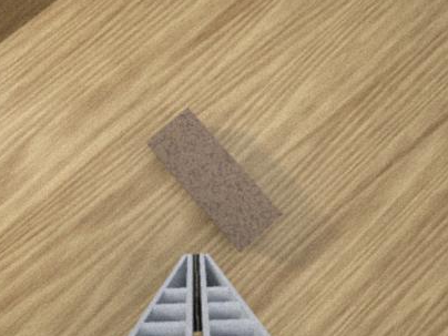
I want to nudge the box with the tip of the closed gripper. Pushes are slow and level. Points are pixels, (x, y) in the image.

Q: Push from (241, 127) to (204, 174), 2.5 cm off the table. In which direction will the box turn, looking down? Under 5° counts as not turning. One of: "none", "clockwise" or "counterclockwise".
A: counterclockwise
